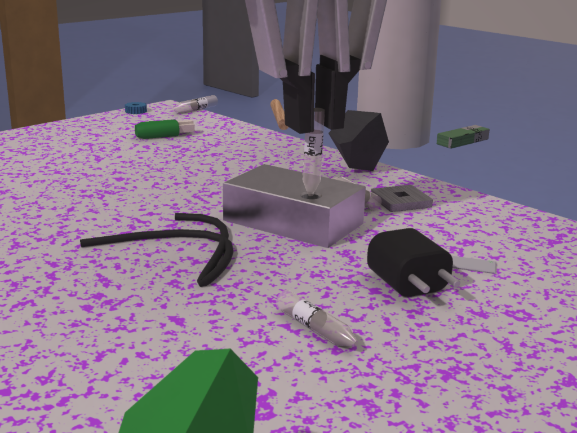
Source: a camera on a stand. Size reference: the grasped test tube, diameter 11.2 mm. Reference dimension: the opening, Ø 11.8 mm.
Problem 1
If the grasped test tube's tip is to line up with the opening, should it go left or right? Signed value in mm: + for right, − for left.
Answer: 0.2
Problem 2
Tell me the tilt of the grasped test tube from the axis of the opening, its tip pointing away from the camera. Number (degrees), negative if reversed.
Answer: -1.6
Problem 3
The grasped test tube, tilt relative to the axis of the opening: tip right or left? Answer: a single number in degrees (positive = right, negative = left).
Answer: -1.2
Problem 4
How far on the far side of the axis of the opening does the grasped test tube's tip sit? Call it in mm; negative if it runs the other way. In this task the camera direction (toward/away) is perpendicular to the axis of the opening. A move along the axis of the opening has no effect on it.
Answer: -0.9
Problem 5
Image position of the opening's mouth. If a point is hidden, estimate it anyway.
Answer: [310, 195]
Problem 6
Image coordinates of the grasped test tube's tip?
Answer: [310, 195]
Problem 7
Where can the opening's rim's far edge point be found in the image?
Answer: [310, 192]
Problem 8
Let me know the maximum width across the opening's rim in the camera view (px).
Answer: 18
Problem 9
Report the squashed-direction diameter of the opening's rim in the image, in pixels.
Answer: 6
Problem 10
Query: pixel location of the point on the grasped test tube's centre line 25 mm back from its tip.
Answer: [312, 157]
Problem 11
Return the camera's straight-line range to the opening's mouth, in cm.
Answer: 50.7 cm
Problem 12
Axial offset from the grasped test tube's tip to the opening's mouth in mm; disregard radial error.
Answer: 0.2 mm
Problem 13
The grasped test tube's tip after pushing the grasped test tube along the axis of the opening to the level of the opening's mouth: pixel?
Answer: [310, 195]
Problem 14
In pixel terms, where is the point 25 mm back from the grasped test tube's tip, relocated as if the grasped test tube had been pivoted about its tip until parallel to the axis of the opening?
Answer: [312, 157]
